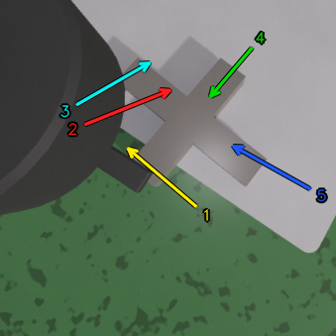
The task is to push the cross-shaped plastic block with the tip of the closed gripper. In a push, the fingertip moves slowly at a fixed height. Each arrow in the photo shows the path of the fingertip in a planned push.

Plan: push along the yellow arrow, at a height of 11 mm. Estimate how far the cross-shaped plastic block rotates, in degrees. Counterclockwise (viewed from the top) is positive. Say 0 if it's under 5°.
-32
